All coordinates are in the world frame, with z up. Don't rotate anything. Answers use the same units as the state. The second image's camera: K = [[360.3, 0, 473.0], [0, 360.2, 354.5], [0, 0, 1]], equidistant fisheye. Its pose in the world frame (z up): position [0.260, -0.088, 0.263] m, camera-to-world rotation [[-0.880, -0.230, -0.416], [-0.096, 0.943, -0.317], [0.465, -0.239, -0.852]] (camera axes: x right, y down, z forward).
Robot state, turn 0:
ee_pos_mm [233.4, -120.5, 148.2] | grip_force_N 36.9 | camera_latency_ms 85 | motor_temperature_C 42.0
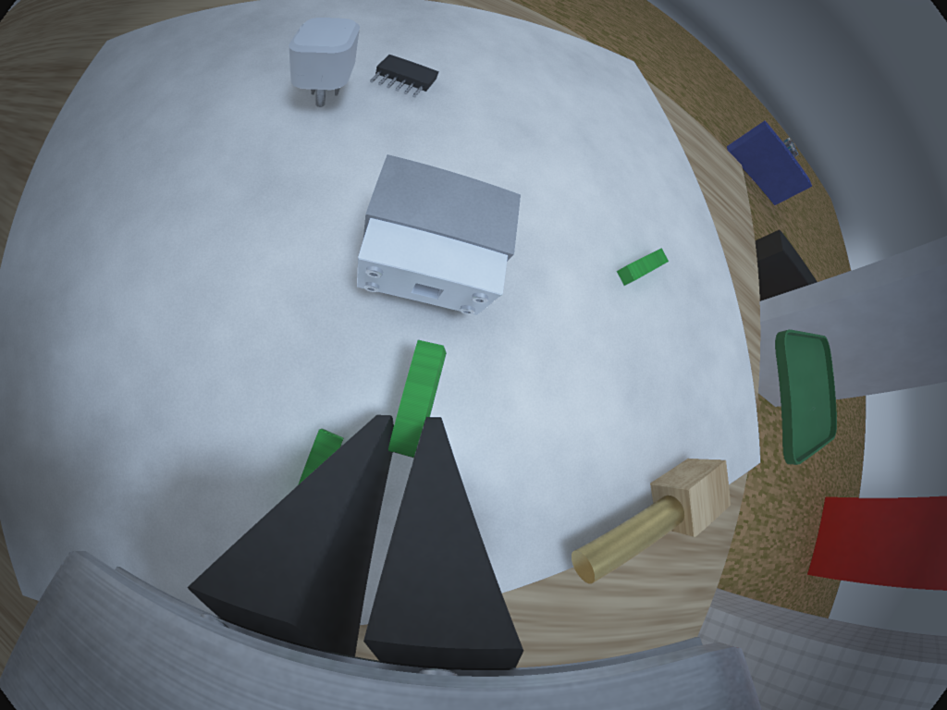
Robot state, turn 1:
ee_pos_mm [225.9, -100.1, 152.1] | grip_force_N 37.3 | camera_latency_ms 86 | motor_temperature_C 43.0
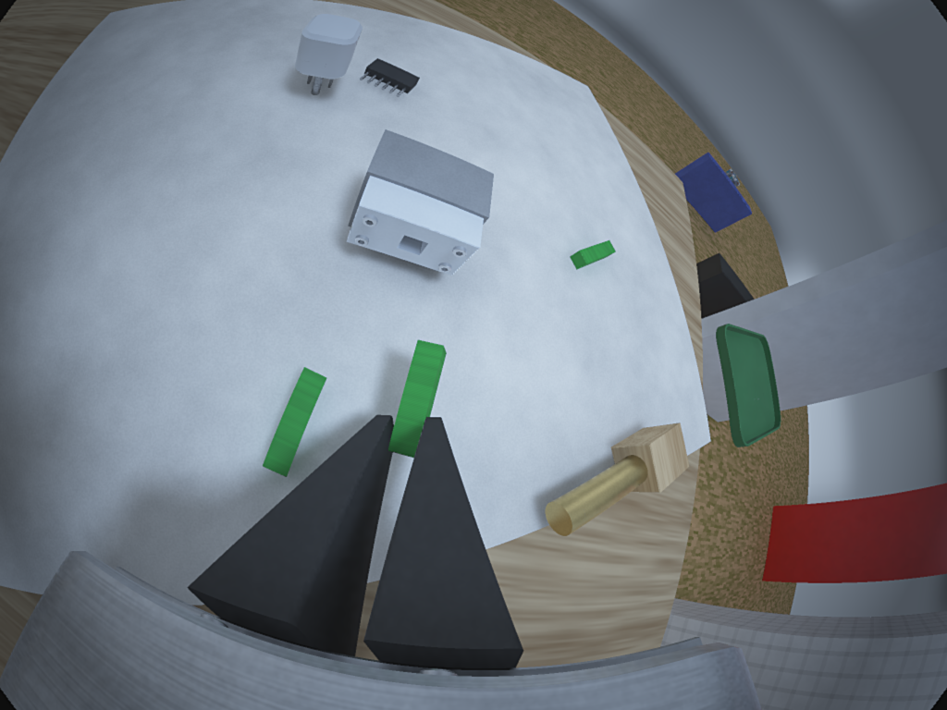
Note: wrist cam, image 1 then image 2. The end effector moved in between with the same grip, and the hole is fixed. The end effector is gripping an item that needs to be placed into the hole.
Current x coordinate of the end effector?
225.9
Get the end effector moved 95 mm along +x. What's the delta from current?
[95.0, 0.0, 0.0]
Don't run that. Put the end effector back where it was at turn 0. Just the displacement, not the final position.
[7.5, -20.4, -3.9]
